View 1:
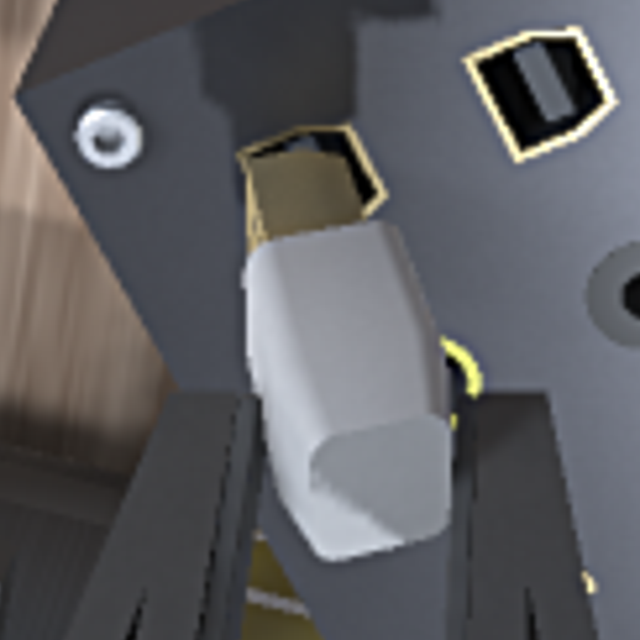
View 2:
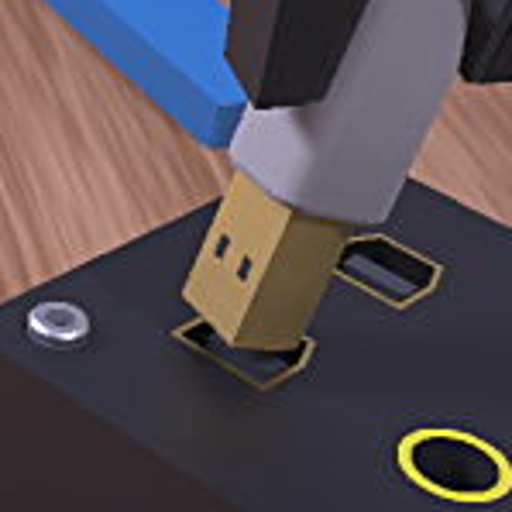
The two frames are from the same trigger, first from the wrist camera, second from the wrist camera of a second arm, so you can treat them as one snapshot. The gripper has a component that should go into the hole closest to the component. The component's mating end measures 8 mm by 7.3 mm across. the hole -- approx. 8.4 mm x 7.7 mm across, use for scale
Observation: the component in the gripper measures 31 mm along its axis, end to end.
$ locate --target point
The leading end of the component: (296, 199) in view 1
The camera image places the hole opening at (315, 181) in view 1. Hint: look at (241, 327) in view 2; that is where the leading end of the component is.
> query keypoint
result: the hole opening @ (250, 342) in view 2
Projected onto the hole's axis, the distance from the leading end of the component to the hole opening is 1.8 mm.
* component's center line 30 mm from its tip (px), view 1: (378, 474)
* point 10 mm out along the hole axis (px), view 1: (300, 271)
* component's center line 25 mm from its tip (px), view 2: (374, 35)
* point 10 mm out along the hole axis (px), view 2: (276, 236)
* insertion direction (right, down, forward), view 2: [-0.11, 0.81, 0.58]
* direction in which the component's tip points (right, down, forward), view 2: [-0.34, 0.85, 0.40]
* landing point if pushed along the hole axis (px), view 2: (237, 345)
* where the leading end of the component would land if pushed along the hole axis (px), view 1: (298, 184)
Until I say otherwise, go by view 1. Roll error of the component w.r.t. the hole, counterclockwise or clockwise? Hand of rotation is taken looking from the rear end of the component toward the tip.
clockwise
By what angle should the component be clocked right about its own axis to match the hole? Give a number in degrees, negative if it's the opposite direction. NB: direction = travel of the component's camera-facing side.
-24
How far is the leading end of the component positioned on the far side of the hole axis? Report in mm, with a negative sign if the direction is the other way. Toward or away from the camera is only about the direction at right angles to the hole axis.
0
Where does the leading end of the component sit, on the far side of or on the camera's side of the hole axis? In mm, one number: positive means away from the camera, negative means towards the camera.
0
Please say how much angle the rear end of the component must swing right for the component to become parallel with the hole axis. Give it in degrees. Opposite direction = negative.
-15
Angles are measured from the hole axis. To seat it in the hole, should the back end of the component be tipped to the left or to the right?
left
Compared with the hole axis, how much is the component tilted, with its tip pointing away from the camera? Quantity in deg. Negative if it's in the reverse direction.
8
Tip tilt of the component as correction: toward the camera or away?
As correction, the tip should be tilted 8° toward the camera.
